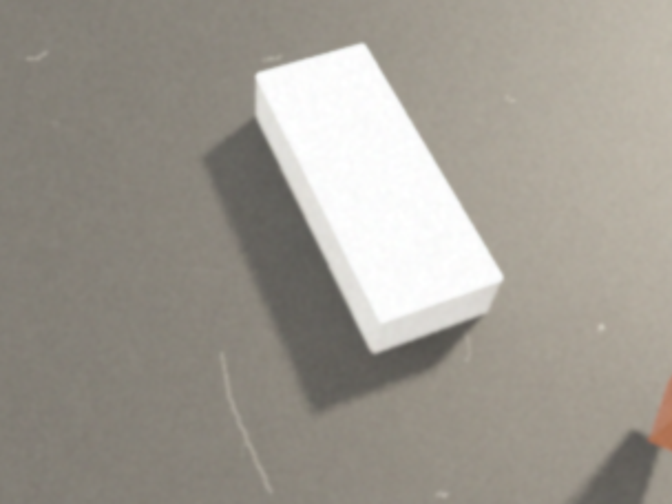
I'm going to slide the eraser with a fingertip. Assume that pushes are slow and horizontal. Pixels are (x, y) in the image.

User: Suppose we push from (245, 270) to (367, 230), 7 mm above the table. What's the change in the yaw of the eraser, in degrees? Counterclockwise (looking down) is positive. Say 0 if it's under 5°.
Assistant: 22
